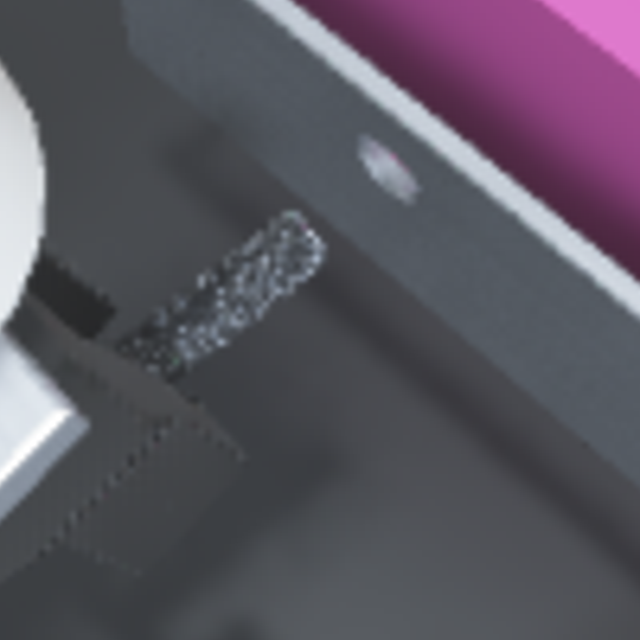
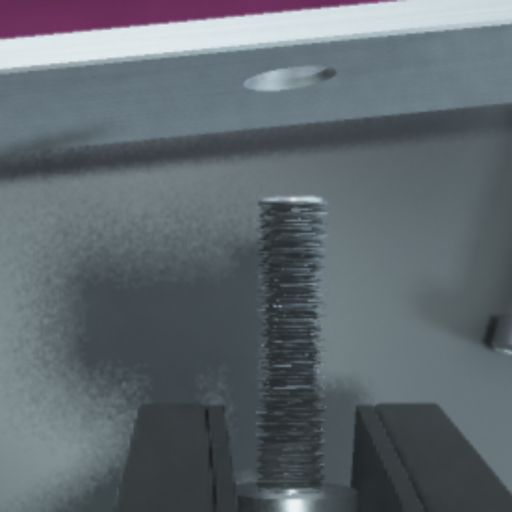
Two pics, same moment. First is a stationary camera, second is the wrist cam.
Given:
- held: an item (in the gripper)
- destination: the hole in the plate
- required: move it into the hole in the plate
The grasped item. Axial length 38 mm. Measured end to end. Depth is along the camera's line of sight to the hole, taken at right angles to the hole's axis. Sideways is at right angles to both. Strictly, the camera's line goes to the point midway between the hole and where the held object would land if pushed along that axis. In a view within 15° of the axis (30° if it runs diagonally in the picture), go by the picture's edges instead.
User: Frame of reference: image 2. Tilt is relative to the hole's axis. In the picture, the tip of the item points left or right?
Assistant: right

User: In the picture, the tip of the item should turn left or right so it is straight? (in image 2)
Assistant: left

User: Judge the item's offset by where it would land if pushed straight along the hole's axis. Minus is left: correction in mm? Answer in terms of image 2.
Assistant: 1.0 mm

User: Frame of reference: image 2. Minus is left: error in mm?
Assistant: -1.0 mm

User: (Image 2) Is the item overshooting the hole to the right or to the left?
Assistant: left
